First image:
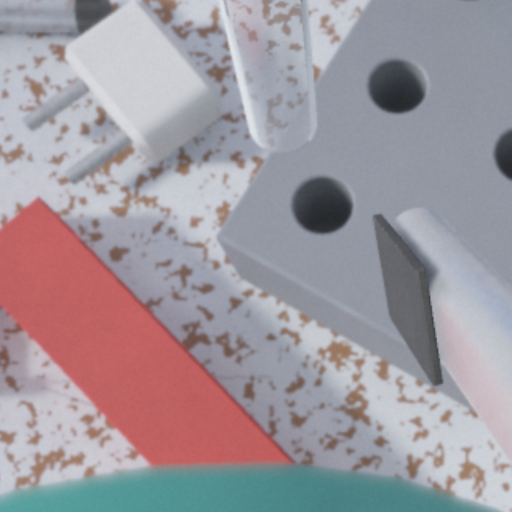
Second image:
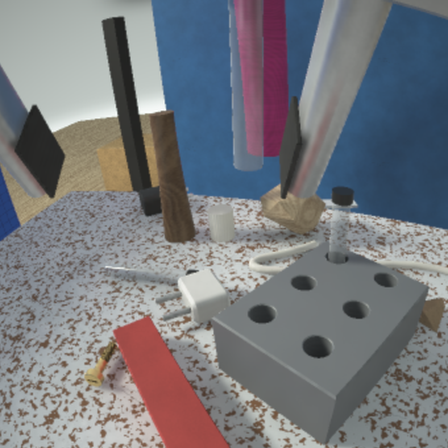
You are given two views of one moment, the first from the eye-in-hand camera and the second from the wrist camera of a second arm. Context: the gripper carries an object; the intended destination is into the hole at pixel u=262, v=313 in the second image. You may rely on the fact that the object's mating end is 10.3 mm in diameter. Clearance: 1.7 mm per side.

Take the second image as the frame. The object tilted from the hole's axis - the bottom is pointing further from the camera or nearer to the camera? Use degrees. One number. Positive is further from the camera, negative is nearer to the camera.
0
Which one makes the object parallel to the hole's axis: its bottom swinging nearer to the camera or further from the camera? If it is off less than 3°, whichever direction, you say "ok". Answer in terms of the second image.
ok
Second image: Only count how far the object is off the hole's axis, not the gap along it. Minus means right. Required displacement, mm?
-3.3 mm
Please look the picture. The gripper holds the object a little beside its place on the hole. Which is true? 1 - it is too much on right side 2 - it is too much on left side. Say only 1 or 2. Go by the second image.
2
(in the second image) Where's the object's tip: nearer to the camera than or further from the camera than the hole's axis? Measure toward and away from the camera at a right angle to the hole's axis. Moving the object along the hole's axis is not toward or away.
nearer
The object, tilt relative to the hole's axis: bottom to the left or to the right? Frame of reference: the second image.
left
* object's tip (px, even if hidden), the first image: (283, 124)
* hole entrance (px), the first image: (323, 204)
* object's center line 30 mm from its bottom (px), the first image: (268, 29)
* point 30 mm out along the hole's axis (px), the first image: (312, 158)
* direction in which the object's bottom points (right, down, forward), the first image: [-0.08, 0.24, 0.97]
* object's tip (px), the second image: (248, 166)
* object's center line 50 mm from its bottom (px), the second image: (246, 24)
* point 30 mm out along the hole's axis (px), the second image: (261, 263)
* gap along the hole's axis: 80.0 mm
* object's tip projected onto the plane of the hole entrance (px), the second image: (256, 331)
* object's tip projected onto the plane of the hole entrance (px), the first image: (321, 260)
